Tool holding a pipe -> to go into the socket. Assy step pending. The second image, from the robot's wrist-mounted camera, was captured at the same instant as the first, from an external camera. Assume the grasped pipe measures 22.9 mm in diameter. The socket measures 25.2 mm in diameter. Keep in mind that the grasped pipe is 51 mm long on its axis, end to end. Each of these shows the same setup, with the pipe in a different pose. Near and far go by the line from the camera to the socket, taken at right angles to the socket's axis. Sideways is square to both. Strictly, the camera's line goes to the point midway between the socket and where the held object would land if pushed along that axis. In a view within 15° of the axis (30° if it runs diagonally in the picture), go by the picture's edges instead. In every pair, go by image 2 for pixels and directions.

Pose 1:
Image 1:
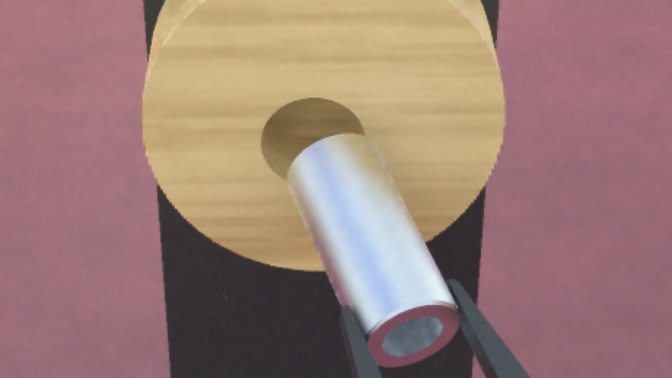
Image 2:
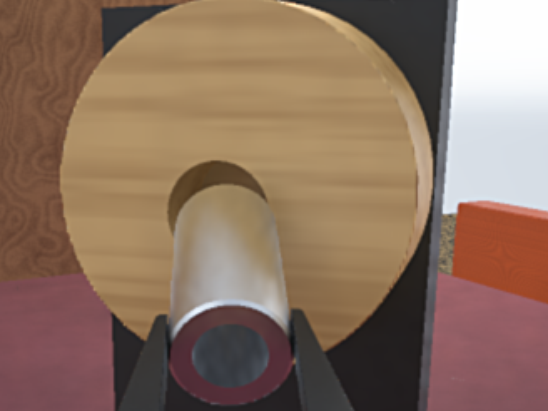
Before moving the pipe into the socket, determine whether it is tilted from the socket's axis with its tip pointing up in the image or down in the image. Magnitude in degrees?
22.8° up
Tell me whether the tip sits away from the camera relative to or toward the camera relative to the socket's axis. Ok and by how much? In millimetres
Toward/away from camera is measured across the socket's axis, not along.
3 mm toward
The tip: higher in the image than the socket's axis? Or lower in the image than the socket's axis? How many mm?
4 mm lower
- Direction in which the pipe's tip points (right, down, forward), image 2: [0.05, -0.54, 0.84]

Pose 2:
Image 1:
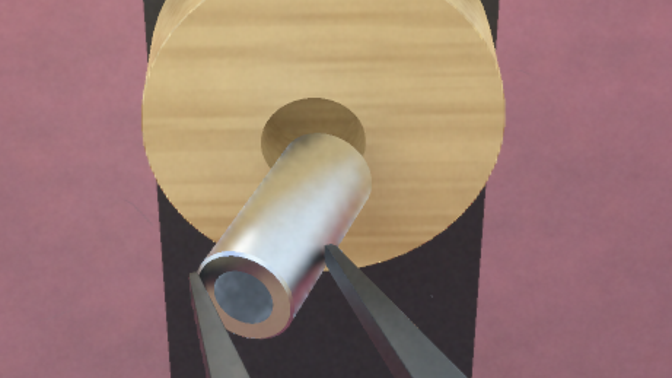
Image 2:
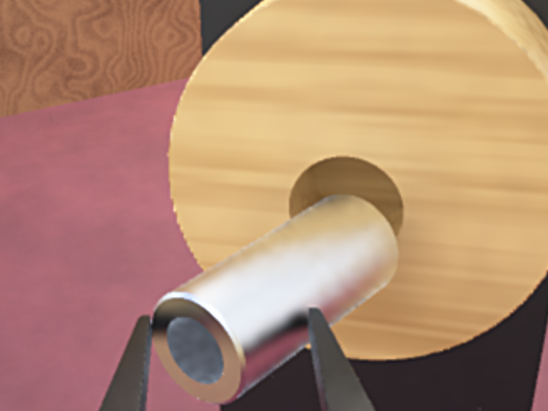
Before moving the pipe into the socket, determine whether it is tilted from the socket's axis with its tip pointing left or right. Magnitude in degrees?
19.5° right
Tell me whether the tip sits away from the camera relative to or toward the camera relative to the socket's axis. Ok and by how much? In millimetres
3 mm away
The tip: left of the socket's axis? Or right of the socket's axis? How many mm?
4 mm right
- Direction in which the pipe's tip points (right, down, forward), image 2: [0.68, -0.44, 0.58]

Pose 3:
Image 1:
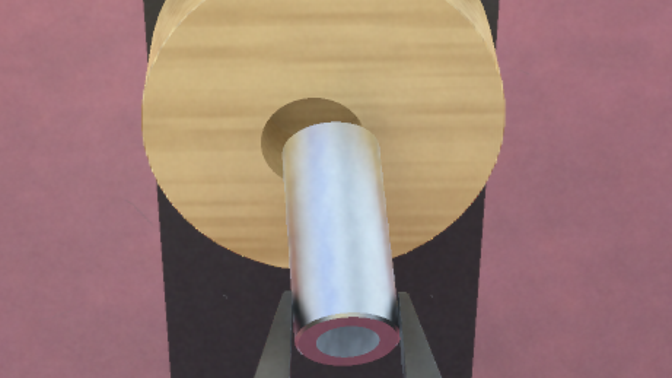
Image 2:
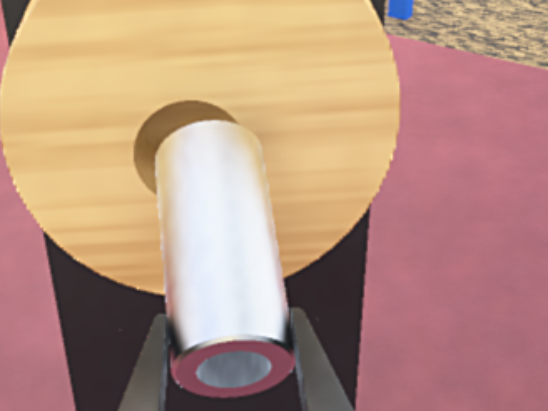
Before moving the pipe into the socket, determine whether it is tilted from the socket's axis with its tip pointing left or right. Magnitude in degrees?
3.8° left
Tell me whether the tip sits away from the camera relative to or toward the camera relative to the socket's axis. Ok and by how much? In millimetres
3 mm toward
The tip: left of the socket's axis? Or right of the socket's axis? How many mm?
4 mm right
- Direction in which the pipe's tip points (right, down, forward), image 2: [-0.06, -0.86, 0.51]
